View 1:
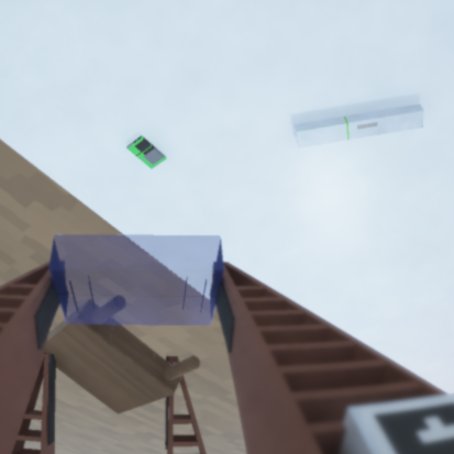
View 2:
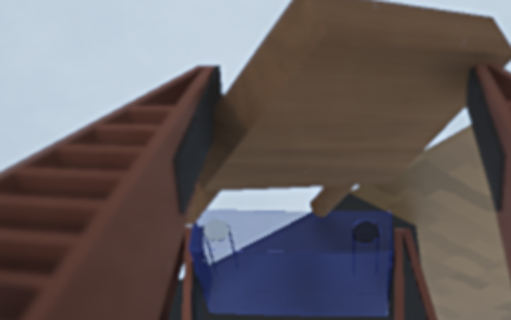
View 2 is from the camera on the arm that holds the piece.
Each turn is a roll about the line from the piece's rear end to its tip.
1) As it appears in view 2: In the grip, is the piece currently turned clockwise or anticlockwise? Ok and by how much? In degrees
27° anticlockwise

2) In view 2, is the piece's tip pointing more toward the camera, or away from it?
away

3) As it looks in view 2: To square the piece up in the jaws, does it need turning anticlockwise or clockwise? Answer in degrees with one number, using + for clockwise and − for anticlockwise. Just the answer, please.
27
